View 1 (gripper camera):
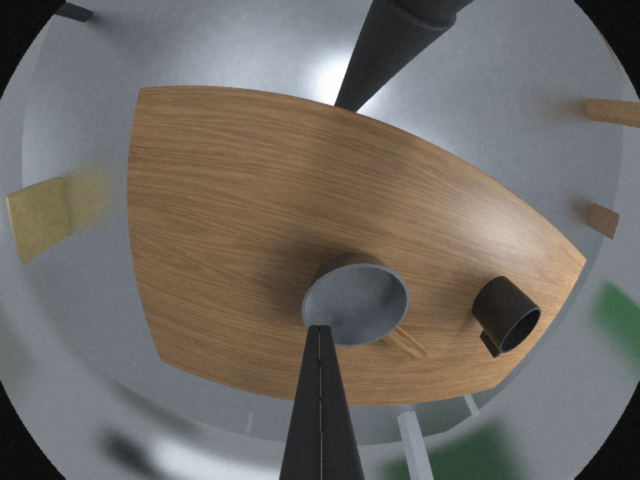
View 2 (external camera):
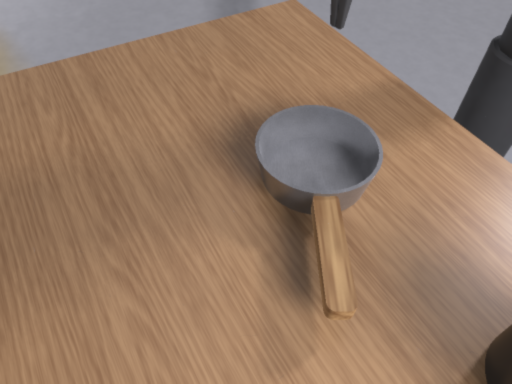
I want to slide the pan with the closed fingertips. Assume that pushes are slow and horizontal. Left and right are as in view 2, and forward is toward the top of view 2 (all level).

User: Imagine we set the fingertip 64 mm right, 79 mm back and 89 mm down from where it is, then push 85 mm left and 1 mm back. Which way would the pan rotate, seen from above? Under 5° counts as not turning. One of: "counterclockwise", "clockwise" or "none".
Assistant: none
